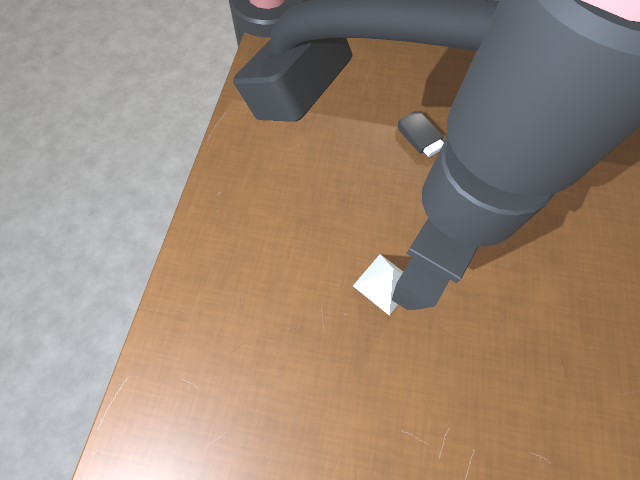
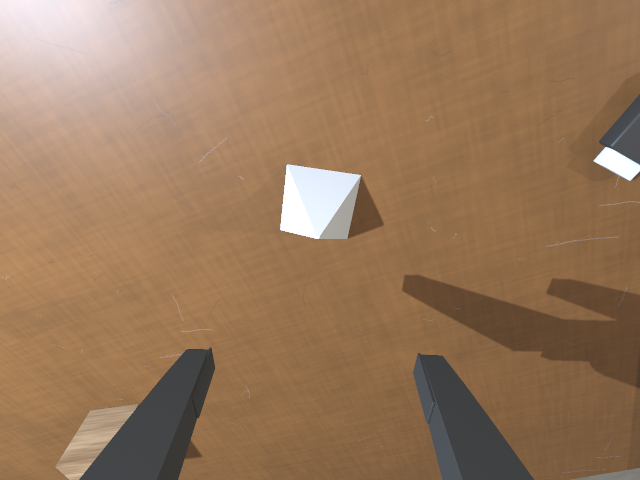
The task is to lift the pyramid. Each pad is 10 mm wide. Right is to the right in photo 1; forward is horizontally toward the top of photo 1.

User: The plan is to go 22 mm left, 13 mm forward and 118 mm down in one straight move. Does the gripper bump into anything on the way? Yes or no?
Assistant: Yes
